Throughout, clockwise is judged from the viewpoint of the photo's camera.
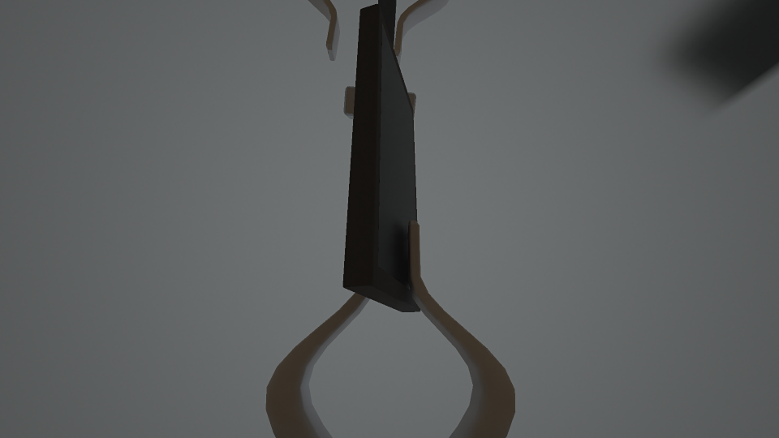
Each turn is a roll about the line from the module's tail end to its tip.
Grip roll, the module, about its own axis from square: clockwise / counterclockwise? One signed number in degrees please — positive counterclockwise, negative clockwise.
17

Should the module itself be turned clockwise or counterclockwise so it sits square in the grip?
clockwise
